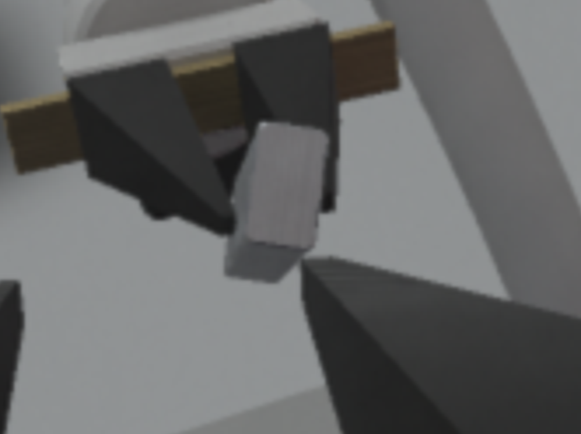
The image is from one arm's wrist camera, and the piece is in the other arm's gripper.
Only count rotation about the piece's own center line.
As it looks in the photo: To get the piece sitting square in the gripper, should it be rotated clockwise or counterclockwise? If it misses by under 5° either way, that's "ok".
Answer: counterclockwise
